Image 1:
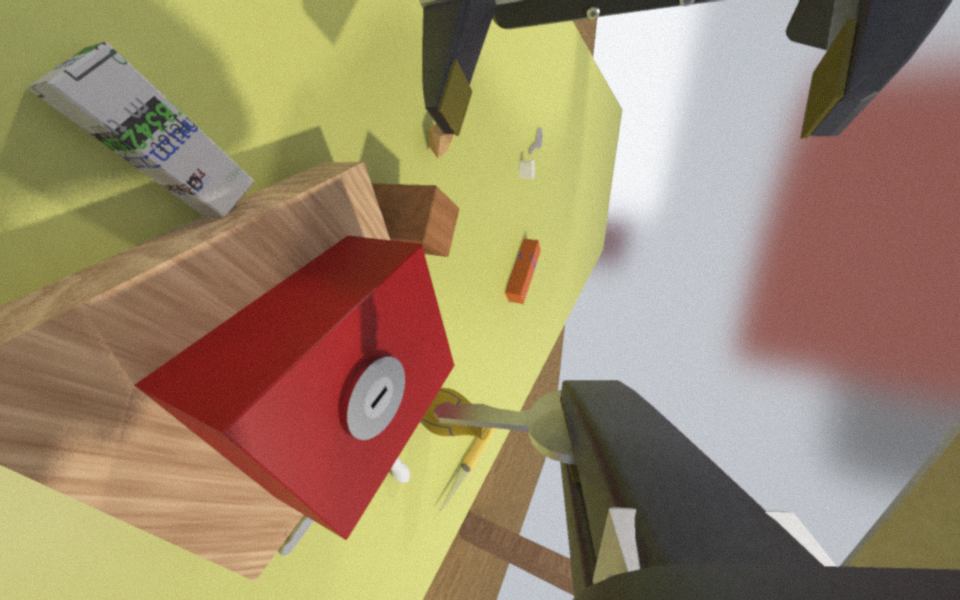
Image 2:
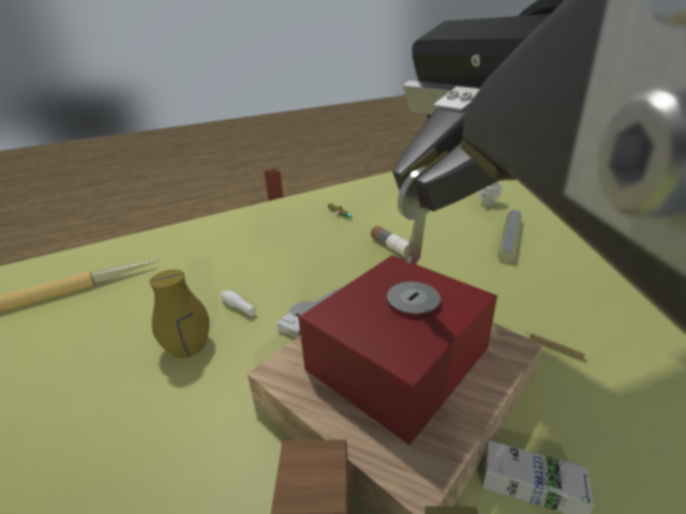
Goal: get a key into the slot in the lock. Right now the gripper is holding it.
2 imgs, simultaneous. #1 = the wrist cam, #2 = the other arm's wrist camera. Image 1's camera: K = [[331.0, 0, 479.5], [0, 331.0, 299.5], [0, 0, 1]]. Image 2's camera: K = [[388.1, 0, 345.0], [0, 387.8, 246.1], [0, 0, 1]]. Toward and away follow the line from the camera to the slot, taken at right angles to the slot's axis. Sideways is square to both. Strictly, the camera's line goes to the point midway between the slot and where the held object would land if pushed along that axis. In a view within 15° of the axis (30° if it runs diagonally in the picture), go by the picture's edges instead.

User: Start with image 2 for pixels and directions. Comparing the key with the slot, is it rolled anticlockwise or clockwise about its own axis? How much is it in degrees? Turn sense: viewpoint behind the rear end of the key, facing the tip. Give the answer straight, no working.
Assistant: 14° clockwise
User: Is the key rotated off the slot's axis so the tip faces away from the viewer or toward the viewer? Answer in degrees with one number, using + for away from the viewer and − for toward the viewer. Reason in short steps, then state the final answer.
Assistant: If it were straight, the key would be seen about 59° from end-on
It's seen about 47° from end-on
Its rear end leans 59 - 47 = 12° toward the viewer, so its tip points away from the viewer
=> +12
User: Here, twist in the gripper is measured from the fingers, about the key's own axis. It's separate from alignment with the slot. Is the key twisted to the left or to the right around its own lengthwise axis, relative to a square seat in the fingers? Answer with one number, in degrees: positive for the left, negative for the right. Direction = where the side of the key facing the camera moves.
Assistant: +1
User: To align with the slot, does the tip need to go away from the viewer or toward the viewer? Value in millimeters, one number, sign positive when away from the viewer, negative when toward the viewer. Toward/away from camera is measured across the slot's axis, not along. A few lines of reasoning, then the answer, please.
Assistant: Image 2: tip at [412, 264], slot at [413, 296]
Image 1: tip at [435, 410], slot at [379, 397]
Let g be the gap along the axis, d the offset away from image 2's camera, and s the offset to the right in image 2
s ≈ -1.2 mm
In image 2 it looks 15.9 mm out along the axis: 0.81 g + 0.59 d = 15.9
In image 1 it looks -2.0 mm across the axis (down is positive): 0.99 d + 0.12 s = -2.0
Solving: g = 21.0 mm, d = -1.9 mm
=> +1.9
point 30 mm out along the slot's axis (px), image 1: [457, 425]
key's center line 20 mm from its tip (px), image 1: [495, 415]
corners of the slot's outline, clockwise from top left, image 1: [385, 385], [387, 389], [372, 409], [370, 405]
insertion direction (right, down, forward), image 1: [-0.90, -0.16, 0.40]
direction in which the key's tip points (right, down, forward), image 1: [-0.92, 0.05, 0.38]
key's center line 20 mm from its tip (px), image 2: [416, 233]
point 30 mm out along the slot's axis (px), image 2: [416, 246]
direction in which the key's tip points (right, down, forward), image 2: [0.03, 0.75, 0.66]
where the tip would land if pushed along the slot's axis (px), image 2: [411, 298]
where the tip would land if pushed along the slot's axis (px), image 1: [383, 392]
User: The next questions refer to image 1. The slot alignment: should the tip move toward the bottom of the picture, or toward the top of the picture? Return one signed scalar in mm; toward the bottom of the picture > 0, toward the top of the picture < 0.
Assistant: +2.0
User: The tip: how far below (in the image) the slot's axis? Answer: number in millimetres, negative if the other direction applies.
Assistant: -2.0
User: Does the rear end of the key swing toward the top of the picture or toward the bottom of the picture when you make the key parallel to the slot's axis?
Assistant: down
